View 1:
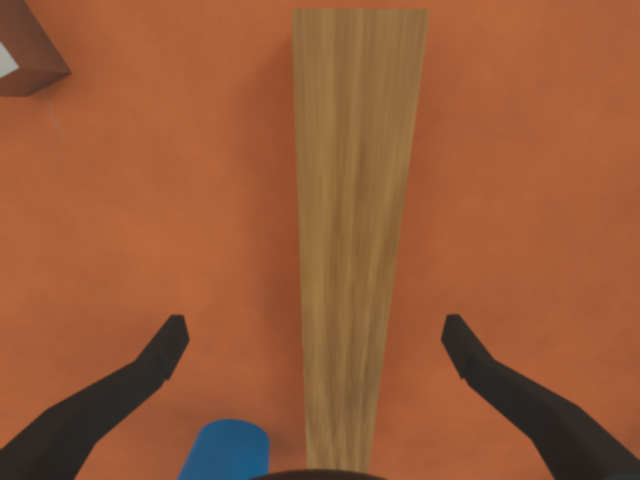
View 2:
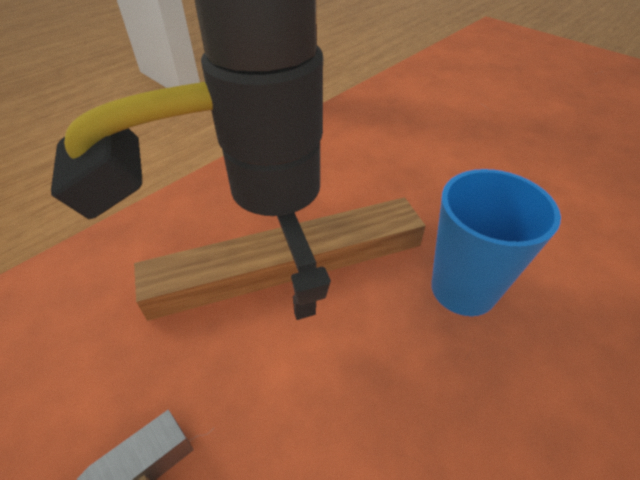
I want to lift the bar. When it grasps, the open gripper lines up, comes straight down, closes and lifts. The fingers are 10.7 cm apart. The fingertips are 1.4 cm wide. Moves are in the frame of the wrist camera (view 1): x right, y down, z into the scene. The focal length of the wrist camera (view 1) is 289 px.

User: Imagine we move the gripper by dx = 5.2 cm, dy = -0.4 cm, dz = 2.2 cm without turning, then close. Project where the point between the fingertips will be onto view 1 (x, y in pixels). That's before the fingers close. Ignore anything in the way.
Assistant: [422, 305]

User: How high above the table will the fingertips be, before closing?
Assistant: 0.7 cm

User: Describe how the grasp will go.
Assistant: A finger hits the bar on the way in.

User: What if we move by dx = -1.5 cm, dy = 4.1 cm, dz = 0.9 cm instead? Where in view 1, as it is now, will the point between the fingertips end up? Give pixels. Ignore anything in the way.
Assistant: [283, 411]

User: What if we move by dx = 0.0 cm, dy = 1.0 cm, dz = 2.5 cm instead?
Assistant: [316, 332]

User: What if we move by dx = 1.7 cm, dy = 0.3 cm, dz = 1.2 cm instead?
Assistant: [352, 326]

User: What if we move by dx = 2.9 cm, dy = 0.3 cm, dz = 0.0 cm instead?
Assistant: [384, 335]

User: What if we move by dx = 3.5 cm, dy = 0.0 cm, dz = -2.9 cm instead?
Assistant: [424, 354]
